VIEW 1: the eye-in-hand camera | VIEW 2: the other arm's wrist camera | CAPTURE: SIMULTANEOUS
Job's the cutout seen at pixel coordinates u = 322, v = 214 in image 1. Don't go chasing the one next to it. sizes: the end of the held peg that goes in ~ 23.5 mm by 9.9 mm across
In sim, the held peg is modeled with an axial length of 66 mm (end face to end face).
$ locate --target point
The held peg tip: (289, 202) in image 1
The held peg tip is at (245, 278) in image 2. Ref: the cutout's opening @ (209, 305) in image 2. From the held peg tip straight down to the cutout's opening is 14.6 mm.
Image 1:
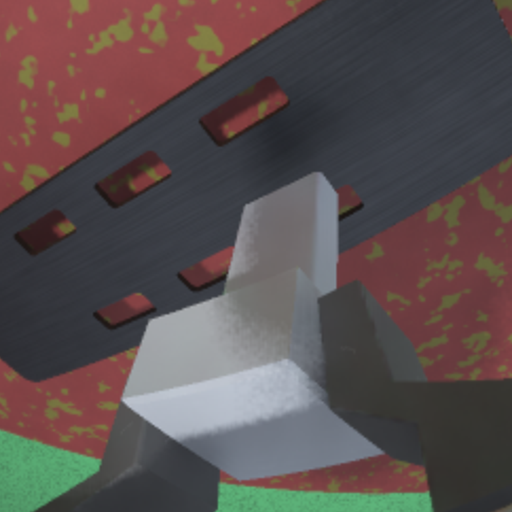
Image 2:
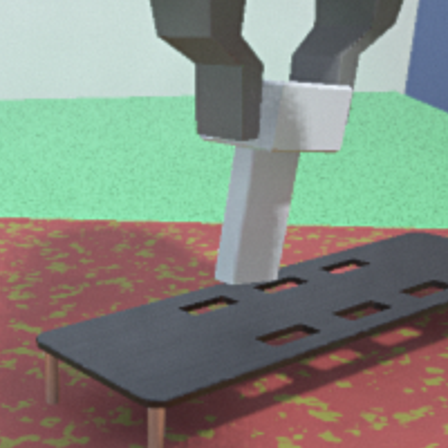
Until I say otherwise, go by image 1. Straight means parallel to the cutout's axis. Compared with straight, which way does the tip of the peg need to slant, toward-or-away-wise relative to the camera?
Away from the camera
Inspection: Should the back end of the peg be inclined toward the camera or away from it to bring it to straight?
The back end should be inclined 3° toward the camera.
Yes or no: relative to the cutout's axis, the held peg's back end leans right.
No
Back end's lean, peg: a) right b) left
b
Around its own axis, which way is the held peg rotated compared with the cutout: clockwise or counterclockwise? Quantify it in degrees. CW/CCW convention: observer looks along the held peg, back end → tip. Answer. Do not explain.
0 deg
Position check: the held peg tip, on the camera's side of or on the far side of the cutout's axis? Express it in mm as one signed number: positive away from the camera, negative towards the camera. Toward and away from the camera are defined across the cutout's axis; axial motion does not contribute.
-15.3
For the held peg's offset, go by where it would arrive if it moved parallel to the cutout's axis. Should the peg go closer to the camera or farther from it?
Farther
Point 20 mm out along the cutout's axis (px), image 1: (328, 258)
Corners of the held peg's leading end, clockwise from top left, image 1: (241, 206), (319, 169), (339, 197), (263, 232)
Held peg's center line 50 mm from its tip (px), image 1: (268, 364)
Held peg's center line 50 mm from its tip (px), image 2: (271, 131)
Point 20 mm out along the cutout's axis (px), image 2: (211, 253)
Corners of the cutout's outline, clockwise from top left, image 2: (176, 308), (222, 295), (241, 301), (194, 315)
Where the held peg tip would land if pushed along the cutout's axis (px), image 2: (242, 317)
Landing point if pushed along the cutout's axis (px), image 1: (288, 173)
